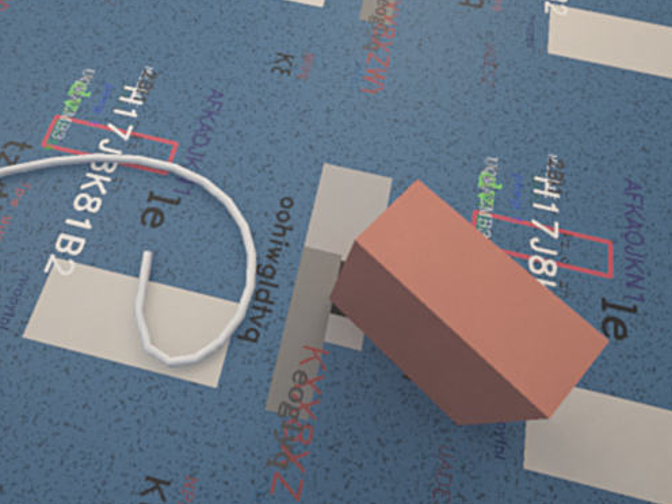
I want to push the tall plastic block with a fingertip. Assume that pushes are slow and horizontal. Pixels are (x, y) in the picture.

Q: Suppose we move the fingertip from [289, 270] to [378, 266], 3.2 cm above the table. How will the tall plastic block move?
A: It slides, and turns clockwise by about 15° (seen from above).
